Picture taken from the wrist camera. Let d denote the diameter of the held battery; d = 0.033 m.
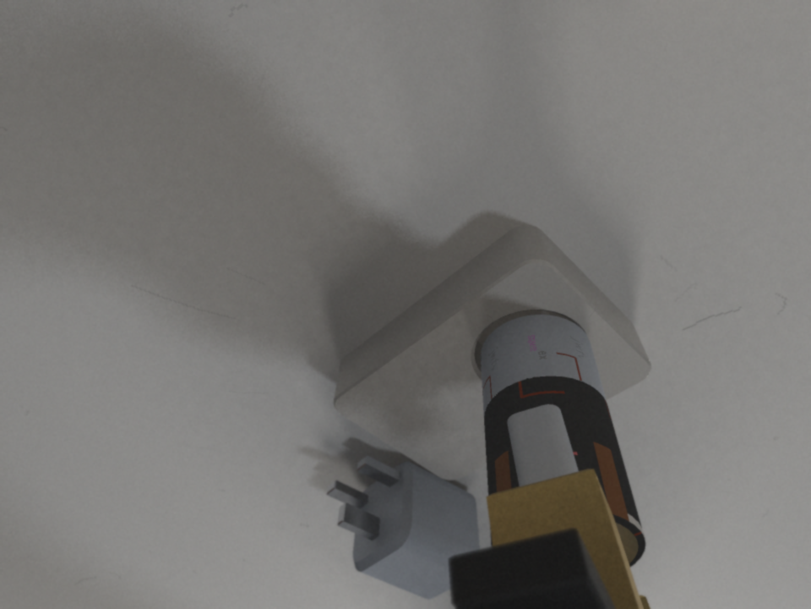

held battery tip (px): (535, 354)
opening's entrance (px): (529, 354)
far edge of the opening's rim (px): (537, 391)
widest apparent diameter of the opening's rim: 111 px
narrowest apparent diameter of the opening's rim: 78 px
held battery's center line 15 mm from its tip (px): (541, 392)
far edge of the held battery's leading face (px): (542, 390)
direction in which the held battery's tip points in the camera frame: [0.07, -0.63, 0.77]
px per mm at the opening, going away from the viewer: 2.4
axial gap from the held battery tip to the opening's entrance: 0.8 mm
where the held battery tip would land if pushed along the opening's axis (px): (534, 353)
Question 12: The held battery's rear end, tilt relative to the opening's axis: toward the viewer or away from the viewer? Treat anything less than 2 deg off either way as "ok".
ok
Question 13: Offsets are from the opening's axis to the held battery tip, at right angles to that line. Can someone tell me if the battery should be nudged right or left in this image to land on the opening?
It should be nudged left.
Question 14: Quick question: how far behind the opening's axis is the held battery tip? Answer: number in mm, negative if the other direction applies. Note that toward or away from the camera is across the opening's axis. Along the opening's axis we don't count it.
-0.3
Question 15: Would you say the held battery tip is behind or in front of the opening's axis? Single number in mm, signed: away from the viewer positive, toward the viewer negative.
-0.3
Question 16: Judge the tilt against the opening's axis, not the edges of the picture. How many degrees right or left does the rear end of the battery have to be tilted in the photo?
2° right.
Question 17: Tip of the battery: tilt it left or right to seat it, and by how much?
Left by 2°
